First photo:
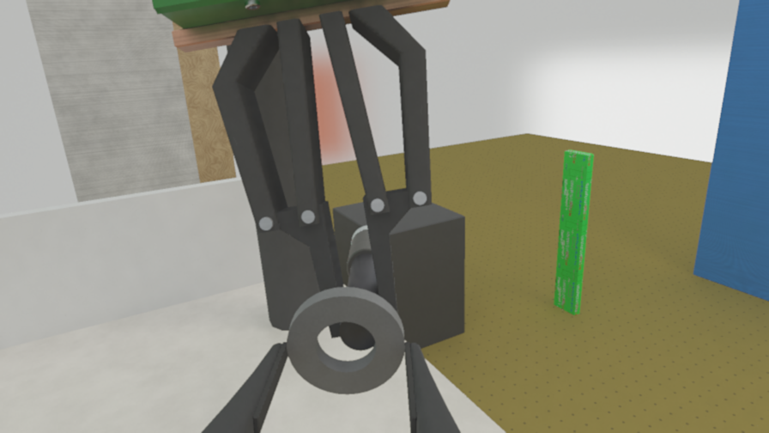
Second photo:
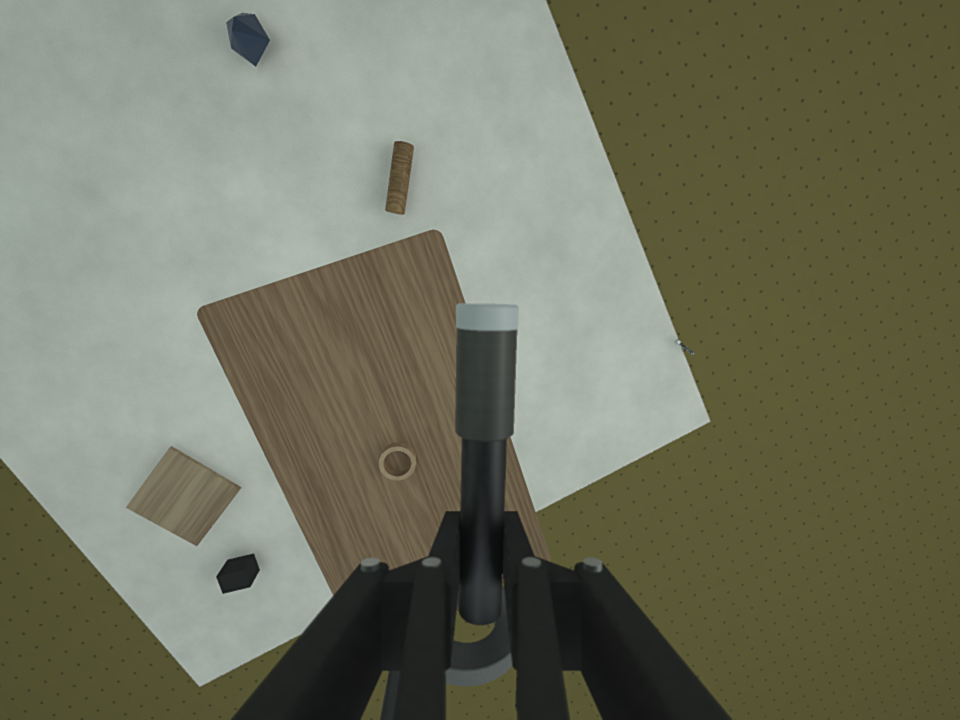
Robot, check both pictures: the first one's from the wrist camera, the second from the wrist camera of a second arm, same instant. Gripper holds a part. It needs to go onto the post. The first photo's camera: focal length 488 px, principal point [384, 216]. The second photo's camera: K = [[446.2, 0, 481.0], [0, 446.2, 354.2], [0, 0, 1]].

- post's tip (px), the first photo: [360, 331]
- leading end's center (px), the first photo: [347, 336]
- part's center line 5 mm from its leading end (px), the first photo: [346, 345]
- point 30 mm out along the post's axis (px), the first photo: [355, 382]
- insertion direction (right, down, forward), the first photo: [0.00, -0.25, 0.97]
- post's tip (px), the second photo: [480, 609]
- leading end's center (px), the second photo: [466, 616]
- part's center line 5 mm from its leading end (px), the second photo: [466, 628]
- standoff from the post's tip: 2.5 mm
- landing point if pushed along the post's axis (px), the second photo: [466, 609]
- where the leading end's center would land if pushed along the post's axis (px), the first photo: [347, 332]

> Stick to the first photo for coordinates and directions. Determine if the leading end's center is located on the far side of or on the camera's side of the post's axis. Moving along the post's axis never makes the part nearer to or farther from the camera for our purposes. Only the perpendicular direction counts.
far side

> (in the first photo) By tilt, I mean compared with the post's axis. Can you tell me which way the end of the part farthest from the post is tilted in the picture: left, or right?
Right

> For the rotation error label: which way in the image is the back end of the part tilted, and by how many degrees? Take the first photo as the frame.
Right, 1.6°

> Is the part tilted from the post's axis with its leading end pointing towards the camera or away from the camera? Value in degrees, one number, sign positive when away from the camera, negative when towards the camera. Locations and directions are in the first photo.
-7.1

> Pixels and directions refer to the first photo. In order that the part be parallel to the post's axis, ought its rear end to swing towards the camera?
yes

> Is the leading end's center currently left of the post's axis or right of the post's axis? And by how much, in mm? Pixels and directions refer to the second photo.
4.4 mm left
